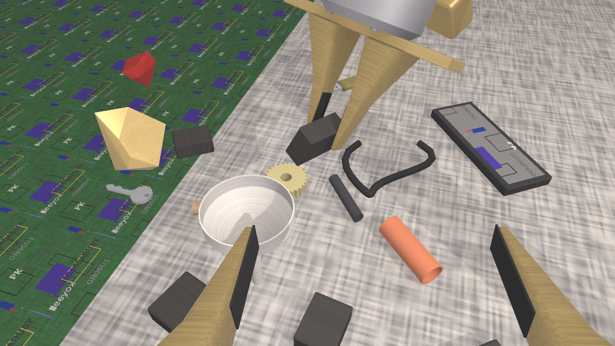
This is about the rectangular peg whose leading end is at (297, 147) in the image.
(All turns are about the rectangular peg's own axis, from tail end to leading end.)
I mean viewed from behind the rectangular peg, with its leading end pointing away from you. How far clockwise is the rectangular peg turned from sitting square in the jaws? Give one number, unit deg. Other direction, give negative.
-24

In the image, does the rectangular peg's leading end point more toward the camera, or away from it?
Toward

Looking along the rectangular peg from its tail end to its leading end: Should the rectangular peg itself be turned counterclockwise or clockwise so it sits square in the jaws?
Clockwise

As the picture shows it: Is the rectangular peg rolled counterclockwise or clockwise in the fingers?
Clockwise
